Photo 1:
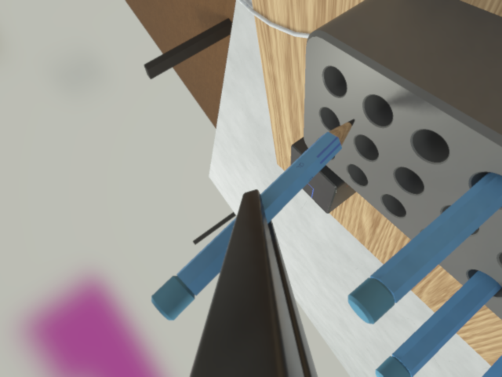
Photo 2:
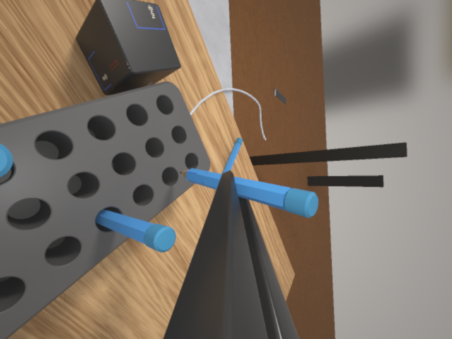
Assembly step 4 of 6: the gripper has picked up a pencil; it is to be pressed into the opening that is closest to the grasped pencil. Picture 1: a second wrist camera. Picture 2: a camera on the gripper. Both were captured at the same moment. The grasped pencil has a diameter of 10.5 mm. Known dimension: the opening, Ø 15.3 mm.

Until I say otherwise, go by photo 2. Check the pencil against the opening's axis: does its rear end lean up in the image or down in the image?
Down
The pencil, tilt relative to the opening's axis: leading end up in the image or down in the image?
Up
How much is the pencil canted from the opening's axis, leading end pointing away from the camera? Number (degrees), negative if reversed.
7
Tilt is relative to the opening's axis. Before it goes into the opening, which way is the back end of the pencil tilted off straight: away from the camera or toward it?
The back end is tilted 7° toward the camera.
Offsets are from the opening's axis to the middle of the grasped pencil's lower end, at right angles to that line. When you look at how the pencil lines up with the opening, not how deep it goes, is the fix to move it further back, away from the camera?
No
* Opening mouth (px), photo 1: (377, 111)
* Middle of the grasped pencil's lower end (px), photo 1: (354, 119)
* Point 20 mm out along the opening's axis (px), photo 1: (343, 136)
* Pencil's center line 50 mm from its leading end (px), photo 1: (278, 194)
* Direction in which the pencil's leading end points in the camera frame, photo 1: [0.69, -0.64, 0.34]
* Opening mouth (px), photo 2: (170, 176)
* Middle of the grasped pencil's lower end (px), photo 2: (180, 172)
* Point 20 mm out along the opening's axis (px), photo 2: (185, 176)
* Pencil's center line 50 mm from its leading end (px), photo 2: (220, 182)
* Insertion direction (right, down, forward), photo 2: [-0.76, 0.03, 0.65]
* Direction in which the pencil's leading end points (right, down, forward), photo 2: [-0.67, -0.11, 0.73]
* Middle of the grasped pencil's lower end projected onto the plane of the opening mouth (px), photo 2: (173, 172)
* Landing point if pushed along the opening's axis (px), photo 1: (369, 108)
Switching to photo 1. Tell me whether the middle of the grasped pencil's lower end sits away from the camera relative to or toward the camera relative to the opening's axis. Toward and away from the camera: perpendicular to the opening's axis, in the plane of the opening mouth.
Away
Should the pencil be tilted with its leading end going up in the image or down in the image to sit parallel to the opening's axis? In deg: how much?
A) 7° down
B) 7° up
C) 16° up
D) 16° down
A
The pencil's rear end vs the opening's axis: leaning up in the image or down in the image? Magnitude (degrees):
Down, 7°
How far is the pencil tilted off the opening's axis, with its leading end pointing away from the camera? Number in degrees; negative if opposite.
8
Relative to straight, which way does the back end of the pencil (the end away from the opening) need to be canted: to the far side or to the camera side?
Far side
